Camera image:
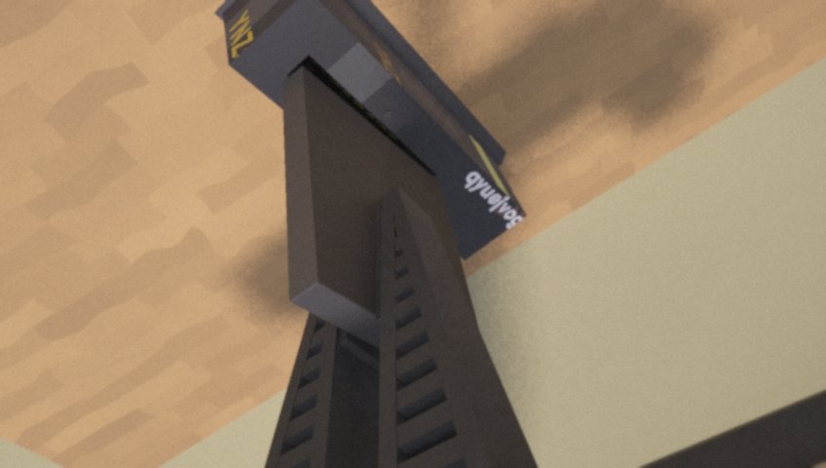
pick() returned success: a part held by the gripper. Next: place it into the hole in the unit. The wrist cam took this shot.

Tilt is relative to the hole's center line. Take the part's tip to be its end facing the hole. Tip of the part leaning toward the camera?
Yes
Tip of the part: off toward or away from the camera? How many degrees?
Toward, 3°
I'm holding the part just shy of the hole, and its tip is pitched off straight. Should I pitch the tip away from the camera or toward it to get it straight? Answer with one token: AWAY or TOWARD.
AWAY
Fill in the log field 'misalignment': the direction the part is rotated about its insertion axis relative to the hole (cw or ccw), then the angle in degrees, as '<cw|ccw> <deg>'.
ccw 2
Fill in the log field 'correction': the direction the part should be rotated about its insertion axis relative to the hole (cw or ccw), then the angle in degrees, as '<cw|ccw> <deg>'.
cw 2
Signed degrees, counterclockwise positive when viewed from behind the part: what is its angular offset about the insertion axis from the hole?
+2
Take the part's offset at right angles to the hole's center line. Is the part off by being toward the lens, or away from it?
Toward the lens, 2.0 mm.
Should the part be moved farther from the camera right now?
Yes
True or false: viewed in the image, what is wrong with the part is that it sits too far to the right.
False
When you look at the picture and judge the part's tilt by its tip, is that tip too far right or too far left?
The tip is too far right.
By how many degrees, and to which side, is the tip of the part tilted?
7° to the right
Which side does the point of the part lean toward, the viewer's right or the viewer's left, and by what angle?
The viewer's right, 7°
